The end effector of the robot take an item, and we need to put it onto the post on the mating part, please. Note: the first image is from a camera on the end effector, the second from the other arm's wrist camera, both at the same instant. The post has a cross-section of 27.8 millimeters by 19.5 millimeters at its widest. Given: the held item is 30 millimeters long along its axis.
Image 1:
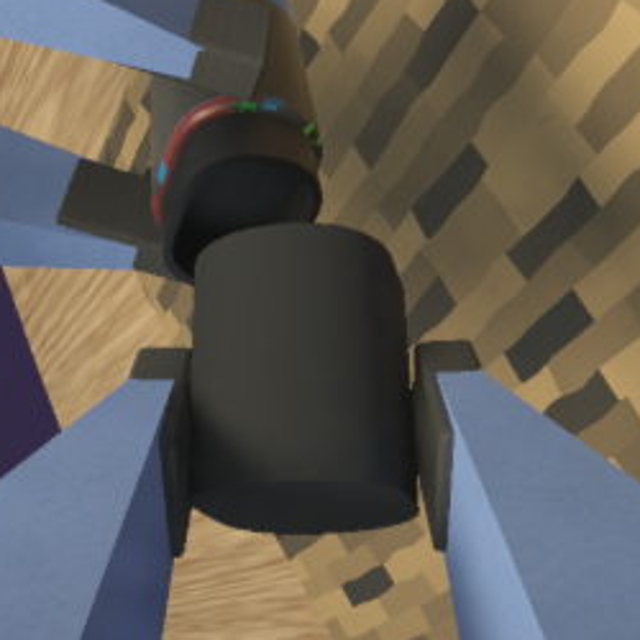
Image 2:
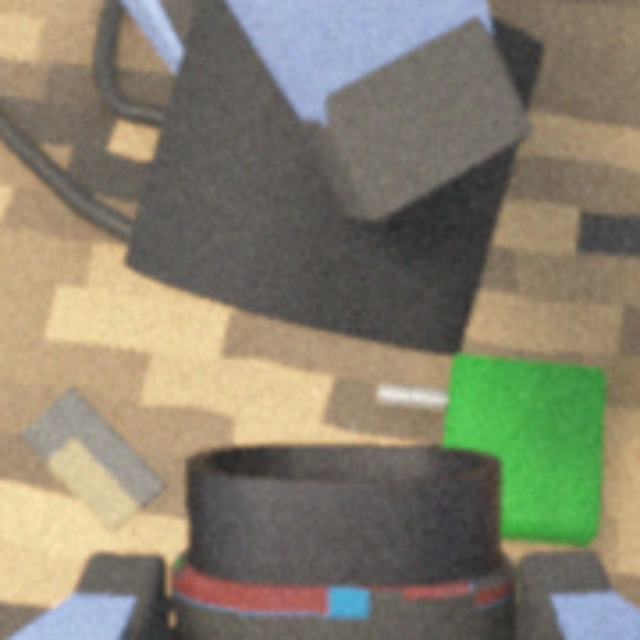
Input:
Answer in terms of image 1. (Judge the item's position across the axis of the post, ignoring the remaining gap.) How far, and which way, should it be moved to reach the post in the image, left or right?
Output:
7.2 mm left
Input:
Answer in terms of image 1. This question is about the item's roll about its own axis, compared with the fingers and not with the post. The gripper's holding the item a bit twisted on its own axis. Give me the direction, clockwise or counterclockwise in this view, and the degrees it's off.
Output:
Counterclockwise, 13°
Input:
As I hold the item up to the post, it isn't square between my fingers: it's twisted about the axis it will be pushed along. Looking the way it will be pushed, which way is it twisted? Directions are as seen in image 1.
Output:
Counterclockwise
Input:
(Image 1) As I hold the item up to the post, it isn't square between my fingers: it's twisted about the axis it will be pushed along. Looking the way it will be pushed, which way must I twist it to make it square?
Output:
Clockwise
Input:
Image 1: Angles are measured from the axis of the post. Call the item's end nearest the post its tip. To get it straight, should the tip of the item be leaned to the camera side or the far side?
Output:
Lean it 14° to the far side.
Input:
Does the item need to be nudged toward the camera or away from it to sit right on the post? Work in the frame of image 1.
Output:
Away from it
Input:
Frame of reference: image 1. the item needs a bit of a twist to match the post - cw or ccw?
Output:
cw
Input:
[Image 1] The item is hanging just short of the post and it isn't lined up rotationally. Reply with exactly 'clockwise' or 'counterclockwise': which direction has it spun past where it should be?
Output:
counterclockwise
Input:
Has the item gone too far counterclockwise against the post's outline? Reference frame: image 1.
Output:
Yes
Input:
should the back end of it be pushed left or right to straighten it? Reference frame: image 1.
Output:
right
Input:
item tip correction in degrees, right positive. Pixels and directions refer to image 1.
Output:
-7
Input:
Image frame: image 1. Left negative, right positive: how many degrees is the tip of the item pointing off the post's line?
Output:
7°
